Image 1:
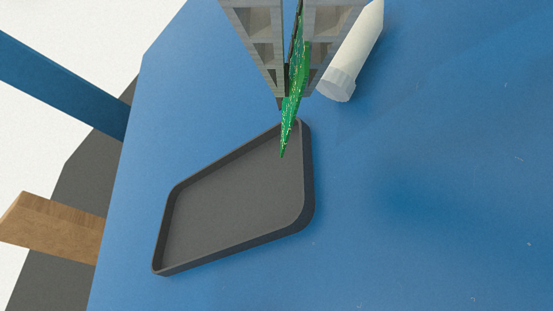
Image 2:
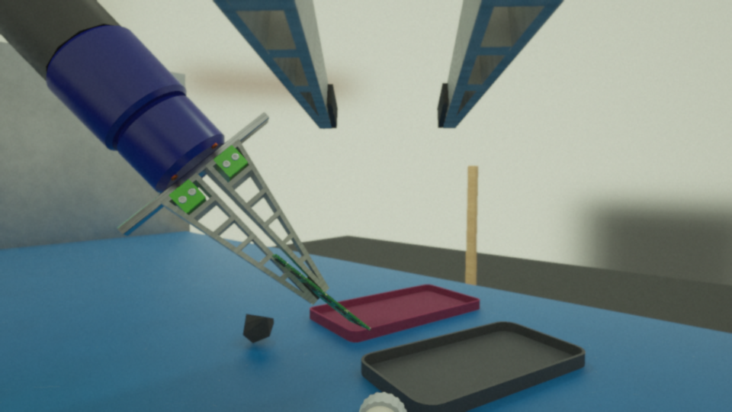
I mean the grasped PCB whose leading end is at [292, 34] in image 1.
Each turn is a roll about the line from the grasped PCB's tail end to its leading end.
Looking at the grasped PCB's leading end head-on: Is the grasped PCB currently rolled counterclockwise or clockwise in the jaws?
Counterclockwise

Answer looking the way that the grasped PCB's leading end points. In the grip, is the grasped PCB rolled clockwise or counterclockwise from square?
Clockwise

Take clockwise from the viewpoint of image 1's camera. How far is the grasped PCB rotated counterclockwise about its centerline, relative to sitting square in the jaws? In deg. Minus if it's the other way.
-7.6

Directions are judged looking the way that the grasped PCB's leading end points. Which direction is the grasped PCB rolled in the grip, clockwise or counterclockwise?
Clockwise

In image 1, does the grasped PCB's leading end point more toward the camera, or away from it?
Away
